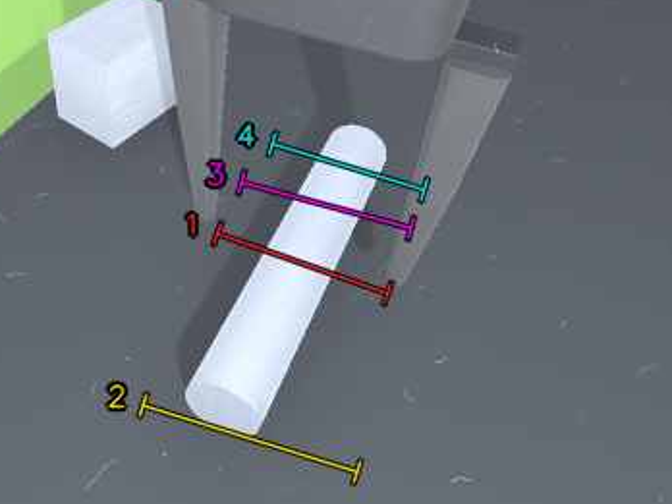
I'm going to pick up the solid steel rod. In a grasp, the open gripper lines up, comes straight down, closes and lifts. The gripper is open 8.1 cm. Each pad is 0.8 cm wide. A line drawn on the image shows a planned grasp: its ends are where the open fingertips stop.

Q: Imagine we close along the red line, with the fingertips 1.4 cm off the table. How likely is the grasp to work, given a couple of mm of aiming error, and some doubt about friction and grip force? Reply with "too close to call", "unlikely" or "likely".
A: likely
